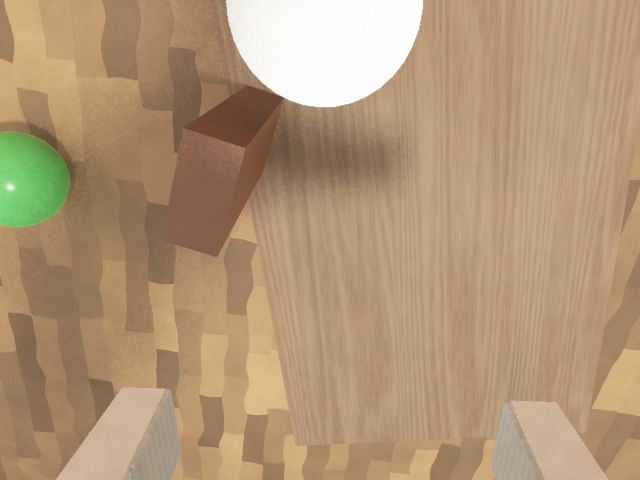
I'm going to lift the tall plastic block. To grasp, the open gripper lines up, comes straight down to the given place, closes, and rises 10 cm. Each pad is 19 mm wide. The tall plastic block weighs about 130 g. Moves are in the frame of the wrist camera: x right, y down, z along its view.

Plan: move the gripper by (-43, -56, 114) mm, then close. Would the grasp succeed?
Yes

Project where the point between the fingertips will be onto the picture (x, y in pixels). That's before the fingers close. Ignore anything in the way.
(236, 209)

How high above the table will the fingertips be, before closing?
95 mm

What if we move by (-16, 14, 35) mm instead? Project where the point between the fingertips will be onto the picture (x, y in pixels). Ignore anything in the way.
(276, 425)

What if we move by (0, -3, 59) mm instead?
(329, 351)

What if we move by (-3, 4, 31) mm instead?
(321, 398)

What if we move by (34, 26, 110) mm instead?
(399, 387)
